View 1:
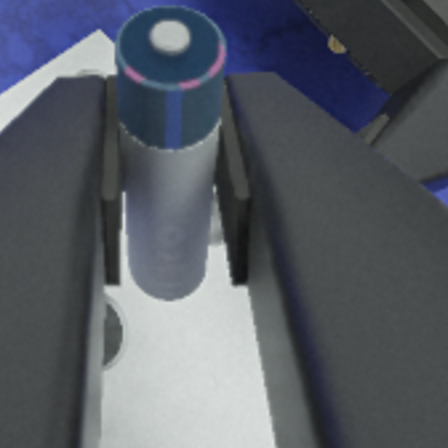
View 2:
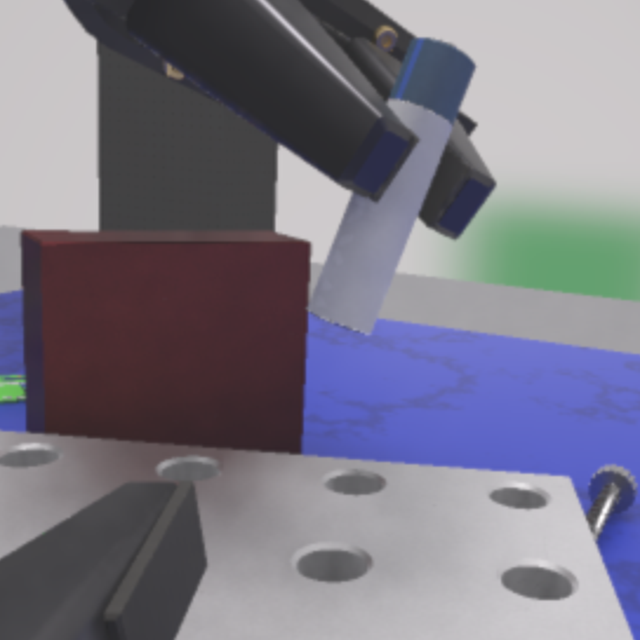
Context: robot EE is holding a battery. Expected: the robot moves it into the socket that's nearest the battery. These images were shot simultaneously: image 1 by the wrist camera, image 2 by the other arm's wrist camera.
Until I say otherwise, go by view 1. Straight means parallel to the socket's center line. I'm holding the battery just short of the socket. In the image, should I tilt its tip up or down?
Up
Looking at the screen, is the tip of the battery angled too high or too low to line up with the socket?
Too low
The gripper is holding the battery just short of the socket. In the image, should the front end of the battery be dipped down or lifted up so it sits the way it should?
up
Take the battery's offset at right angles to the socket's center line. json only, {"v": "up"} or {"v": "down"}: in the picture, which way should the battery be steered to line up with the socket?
{"v": "up"}
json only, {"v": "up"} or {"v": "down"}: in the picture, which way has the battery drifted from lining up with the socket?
{"v": "down"}
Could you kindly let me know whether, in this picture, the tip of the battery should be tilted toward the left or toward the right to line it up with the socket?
The tip should be tilted toward the left.
